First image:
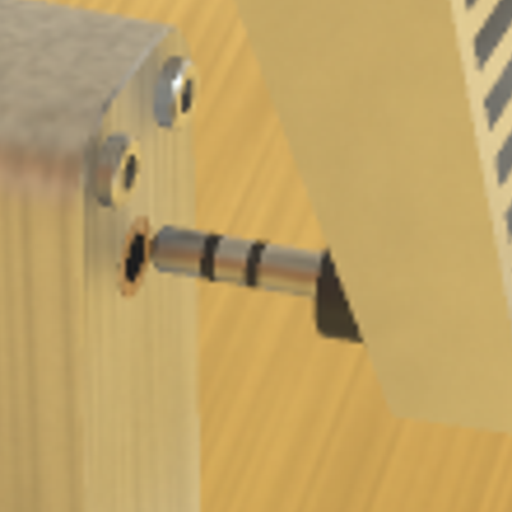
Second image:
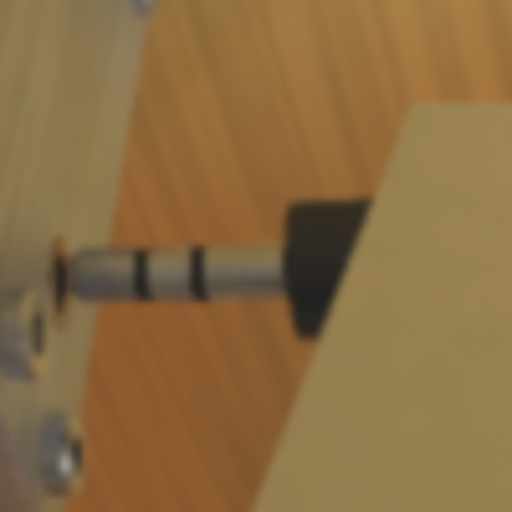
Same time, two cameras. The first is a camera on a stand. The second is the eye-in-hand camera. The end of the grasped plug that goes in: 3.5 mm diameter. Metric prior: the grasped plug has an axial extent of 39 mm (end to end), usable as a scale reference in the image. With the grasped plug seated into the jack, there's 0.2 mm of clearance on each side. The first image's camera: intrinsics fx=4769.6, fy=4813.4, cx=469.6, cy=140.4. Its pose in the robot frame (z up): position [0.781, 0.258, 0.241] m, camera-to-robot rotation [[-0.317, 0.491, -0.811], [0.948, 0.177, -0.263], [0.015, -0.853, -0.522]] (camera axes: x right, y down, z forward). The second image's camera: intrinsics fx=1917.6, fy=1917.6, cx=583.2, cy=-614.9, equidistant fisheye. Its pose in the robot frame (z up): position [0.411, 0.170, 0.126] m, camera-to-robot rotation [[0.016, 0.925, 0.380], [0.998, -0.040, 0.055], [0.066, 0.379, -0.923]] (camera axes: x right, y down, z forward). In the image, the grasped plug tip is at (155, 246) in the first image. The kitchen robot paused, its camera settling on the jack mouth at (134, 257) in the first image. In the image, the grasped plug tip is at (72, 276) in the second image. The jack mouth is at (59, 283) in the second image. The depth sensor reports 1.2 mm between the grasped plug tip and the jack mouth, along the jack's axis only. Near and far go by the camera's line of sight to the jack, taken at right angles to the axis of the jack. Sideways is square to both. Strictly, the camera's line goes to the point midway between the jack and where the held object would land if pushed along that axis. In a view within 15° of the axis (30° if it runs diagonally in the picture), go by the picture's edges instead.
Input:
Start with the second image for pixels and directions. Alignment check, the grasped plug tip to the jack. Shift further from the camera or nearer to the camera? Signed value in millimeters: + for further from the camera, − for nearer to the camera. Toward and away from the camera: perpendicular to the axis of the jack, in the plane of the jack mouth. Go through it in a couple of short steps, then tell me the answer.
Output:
The second image: tip at (72, 276), jack at (59, 283)
The first image: tip at (155, 246), jack at (134, 257)
Let g be the gap along the axis, d the offset away from the second image's camera, and s the offset downward in the second image
s ≈ -0.5 mm
In the second image it looks 0.9 mm out along the axis: 0.97 g + 0.23 d = 0.9
In the first image it looks -1.1 mm across the axis (down is positive): 0.97 d - 0.24 s = -1.1
Solving: g = 1.2 mm, d = -1.3 mm
So: 1.3

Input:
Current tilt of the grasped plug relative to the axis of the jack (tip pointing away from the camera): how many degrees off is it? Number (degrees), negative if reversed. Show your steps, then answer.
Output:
If it were straight, the grasped plug would be seen about 77° from end-on
It's seen about 76° from end-on
Its back end leans 77 - 76 = 1° nearer to the camera, so its tip points further from the camera
So: 1

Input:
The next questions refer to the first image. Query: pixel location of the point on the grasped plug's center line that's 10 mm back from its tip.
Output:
(281, 269)

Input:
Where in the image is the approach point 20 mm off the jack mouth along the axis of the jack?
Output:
(386, 307)

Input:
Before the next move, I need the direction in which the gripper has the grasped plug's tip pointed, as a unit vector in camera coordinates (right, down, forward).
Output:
[-0.96, -0.16, 0.23]

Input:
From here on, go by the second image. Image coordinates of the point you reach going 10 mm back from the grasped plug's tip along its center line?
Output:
(230, 273)

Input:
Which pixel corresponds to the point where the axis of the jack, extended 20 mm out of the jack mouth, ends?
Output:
(376, 283)

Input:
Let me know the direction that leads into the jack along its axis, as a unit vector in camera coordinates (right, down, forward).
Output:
[-1.00, 0.04, -0.05]

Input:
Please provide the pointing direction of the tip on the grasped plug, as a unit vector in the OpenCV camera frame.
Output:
[-1.00, 0.08, -0.04]

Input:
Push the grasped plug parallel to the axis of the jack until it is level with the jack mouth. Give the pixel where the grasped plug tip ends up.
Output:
(54, 275)

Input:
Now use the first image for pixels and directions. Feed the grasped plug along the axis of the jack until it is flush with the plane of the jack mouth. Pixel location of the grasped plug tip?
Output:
(140, 243)
